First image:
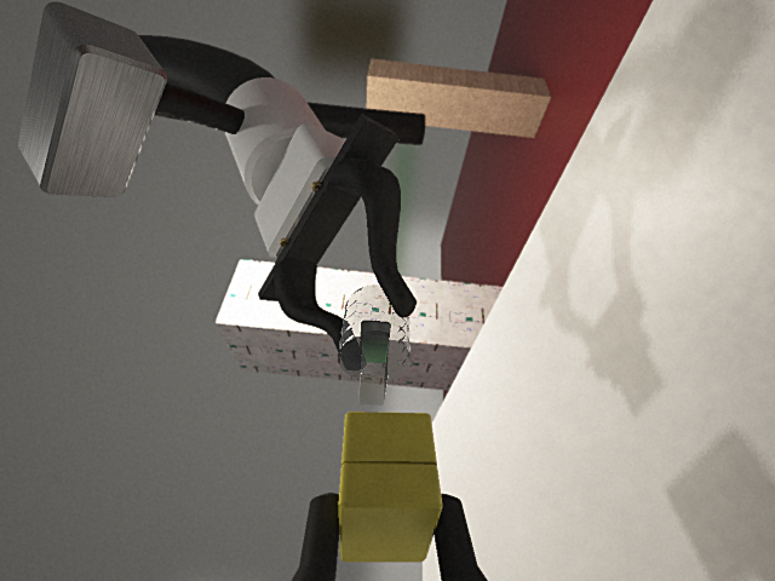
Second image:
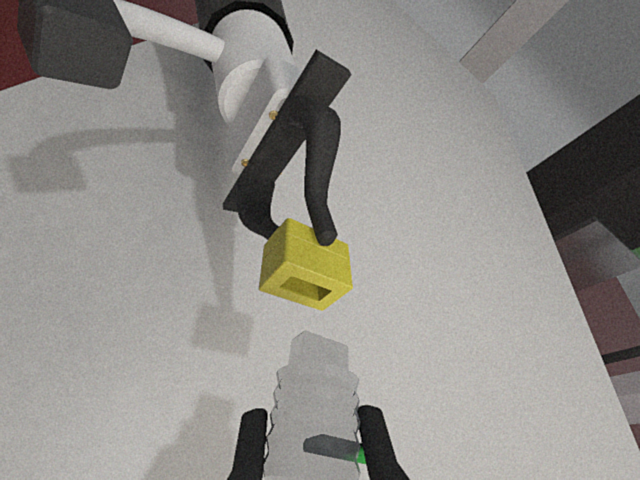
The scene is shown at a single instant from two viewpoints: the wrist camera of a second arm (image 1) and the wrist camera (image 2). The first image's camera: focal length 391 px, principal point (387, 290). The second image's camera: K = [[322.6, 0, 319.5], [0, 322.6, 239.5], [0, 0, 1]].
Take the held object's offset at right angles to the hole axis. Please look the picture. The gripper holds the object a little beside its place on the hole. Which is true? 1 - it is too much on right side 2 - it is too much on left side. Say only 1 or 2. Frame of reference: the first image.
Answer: 2

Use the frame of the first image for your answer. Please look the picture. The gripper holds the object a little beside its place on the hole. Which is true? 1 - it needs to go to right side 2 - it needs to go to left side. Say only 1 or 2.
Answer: 1

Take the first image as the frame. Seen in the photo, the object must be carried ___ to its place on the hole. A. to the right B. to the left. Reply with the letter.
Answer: A

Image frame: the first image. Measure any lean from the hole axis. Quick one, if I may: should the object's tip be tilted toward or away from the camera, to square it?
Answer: Toward

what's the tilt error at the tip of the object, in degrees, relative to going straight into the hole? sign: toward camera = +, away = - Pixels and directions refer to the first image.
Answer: -5°

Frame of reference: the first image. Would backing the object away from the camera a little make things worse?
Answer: Yes

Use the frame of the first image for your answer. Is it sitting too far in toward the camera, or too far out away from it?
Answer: Too far out away from it

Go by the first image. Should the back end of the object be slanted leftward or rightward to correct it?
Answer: It should be slanted leftward.
